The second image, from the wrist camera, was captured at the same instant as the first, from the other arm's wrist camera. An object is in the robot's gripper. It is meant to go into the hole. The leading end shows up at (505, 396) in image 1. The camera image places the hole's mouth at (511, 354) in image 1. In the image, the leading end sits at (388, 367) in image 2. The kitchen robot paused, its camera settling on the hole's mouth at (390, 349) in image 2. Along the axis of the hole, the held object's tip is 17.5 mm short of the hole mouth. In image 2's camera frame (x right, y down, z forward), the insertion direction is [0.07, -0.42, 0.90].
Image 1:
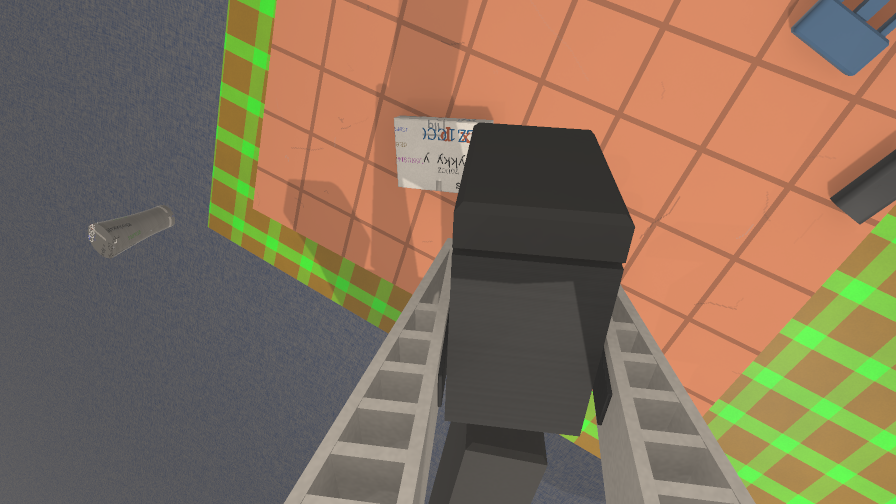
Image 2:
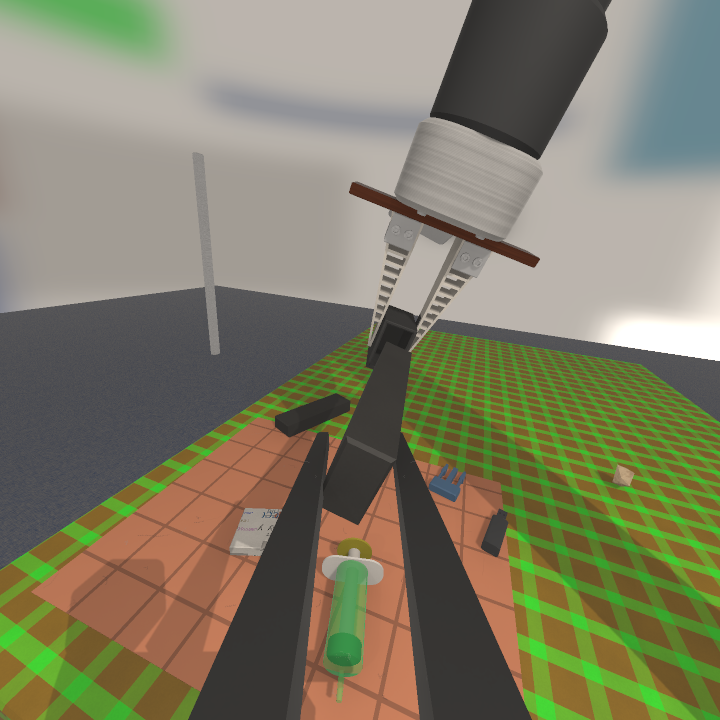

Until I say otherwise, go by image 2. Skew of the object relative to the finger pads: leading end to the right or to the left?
Right
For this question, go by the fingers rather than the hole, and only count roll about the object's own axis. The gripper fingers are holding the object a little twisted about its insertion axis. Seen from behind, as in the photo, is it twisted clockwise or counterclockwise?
Clockwise
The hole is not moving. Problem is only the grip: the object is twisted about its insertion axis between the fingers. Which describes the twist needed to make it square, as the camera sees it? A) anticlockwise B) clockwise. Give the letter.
A
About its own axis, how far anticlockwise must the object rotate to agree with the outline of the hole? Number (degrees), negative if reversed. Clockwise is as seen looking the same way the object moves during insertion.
2
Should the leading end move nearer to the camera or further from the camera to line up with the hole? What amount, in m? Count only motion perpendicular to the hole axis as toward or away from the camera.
Nearer, 0.0047 m
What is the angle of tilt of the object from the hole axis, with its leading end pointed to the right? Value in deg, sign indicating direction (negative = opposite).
7
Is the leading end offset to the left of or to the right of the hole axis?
Left
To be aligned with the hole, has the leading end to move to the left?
No
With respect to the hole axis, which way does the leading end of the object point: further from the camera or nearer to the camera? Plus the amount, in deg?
Further, 6°
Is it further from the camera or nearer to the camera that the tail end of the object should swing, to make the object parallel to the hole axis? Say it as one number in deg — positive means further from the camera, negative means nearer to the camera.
6
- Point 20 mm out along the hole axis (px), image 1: (502, 420)
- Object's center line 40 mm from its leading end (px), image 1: (470, 501)
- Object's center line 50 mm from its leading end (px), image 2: (377, 403)
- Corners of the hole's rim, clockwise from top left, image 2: (387, 324), (412, 333), (394, 373), (370, 365)
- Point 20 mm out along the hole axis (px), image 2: (391, 362)
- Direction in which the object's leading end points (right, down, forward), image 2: [0.19, -0.33, 0.92]
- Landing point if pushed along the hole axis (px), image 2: (388, 356)
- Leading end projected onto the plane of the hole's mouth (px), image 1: (513, 338)
